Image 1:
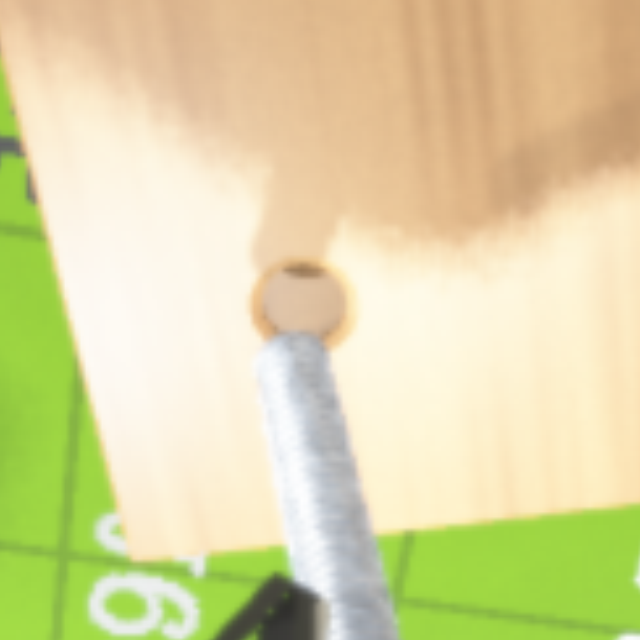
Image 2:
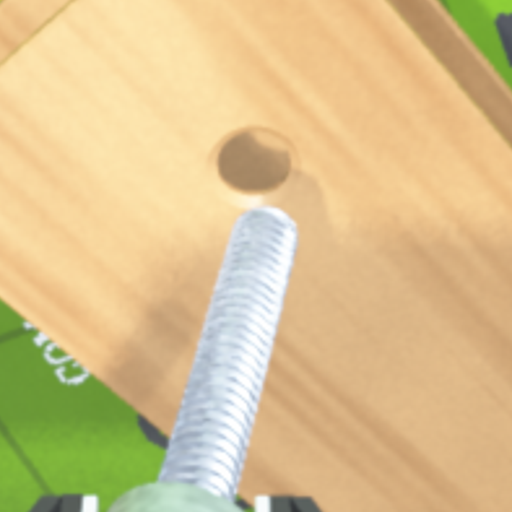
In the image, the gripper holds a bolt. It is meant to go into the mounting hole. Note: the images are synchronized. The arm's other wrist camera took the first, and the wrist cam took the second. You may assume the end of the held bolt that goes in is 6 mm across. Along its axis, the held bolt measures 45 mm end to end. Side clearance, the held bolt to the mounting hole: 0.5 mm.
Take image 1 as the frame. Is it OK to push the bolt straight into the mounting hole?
Not yet. Swing the bolt's rear end 8 degrees to the left and 5 degrees toward the viewer, pivoting on its tip. Shift the bolt 0.8 mm to the right and 0.6 mm away from the viewer. Then guide it straight in.
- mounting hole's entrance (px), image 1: (304, 307)
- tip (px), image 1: (292, 360)
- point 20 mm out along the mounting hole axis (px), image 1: (299, 431)
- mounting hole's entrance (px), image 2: (253, 168)
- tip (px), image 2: (266, 232)
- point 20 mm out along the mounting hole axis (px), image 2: (257, 297)
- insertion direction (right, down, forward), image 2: [0.00, -0.71, 0.70]
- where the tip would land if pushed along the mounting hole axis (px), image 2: (264, 169)
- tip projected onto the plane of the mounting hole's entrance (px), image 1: (295, 300)

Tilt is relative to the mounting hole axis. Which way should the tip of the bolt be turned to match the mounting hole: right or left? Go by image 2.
Left

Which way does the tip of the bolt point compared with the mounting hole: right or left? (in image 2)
Right
